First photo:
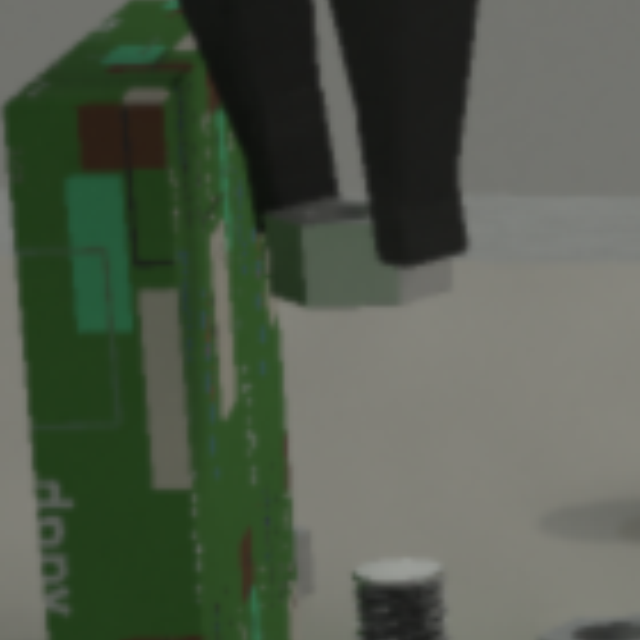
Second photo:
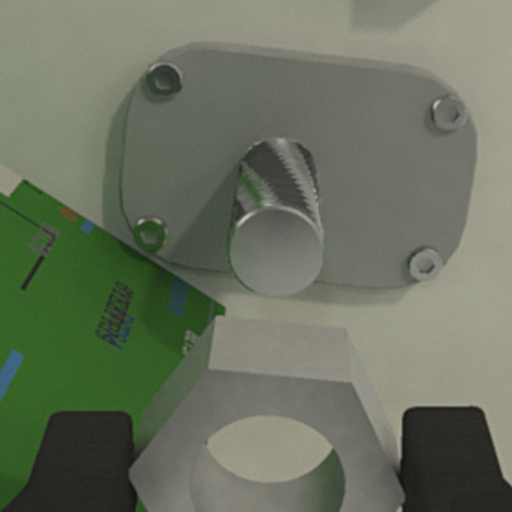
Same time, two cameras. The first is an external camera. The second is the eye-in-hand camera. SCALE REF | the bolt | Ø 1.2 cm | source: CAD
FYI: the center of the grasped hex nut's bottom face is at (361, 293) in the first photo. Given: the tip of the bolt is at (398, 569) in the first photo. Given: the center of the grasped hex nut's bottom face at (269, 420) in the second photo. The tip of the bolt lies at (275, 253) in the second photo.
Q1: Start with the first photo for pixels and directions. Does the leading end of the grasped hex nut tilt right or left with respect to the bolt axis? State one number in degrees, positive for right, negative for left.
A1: +1
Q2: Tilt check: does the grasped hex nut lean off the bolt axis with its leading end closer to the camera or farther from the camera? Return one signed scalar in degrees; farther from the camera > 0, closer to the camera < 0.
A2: 0
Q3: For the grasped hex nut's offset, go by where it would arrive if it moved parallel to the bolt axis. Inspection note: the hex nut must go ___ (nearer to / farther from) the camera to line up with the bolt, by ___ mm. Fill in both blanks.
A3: Farther from, 1 mm
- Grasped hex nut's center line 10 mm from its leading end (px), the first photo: (356, 212)
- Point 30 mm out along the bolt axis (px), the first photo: (383, 333)
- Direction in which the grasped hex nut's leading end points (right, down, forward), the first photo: [0.02, 0.97, 0.26]
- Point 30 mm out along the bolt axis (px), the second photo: (272, 366)
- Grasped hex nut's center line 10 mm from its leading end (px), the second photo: (267, 484)
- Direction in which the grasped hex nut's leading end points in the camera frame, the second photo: [-0.01, -0.27, 0.96]
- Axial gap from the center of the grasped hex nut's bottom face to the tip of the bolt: 35 mm
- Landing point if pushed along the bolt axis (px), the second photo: (274, 273)
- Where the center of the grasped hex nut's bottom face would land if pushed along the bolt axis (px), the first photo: (379, 573)
